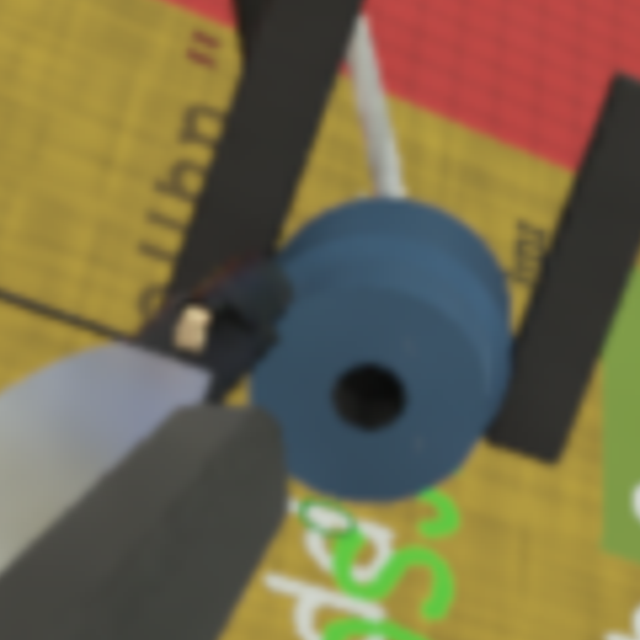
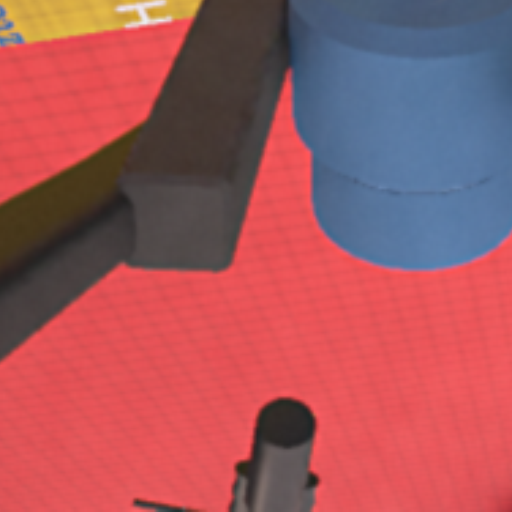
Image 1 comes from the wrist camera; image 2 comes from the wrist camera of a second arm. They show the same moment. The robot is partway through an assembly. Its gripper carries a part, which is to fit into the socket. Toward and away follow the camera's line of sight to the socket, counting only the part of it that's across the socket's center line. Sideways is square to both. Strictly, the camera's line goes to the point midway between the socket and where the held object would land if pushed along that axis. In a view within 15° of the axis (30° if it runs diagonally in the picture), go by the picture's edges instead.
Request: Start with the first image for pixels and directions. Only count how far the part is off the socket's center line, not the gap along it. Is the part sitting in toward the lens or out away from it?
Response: in
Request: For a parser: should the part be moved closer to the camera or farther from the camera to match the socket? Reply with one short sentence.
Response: It should be moved farther from the camera.
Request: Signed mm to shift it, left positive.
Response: -10.5 mm
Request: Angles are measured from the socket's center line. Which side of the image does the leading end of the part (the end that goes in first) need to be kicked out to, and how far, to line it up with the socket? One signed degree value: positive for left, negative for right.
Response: 9°
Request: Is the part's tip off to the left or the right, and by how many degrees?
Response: The right, 9°
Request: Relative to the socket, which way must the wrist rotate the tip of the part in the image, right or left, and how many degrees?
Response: Left, 9 degrees
